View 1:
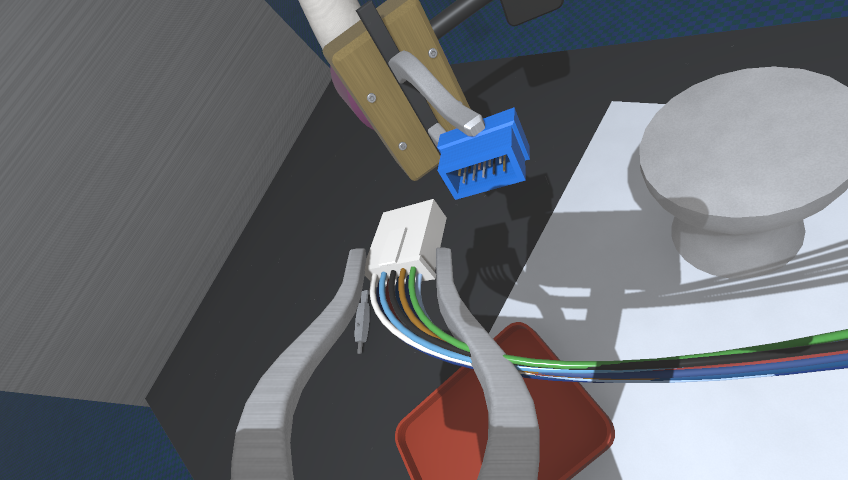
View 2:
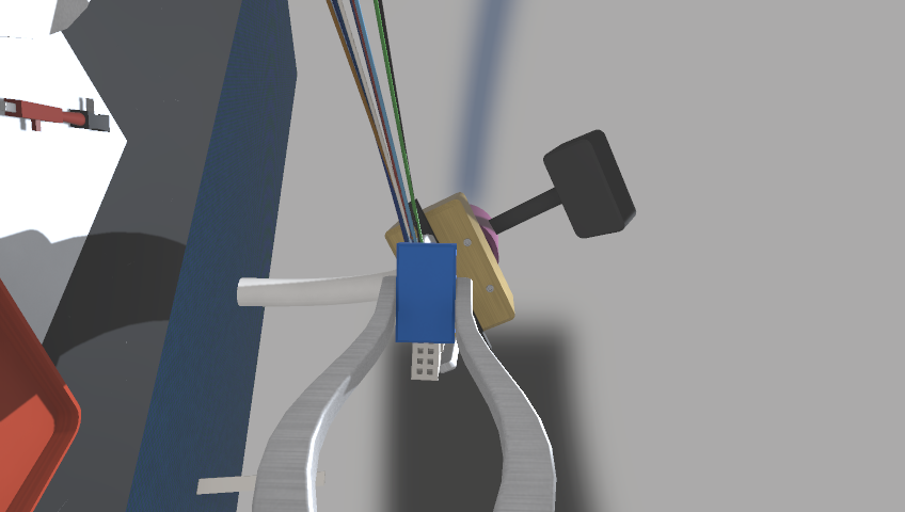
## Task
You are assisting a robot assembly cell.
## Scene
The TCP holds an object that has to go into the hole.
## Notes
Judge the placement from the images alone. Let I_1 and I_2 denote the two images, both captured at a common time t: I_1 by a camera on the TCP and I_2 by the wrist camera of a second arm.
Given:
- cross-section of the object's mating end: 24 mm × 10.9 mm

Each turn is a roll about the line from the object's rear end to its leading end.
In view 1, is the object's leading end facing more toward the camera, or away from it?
away
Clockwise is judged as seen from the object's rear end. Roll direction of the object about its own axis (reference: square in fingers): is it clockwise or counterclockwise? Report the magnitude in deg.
counterclockwise, 29°
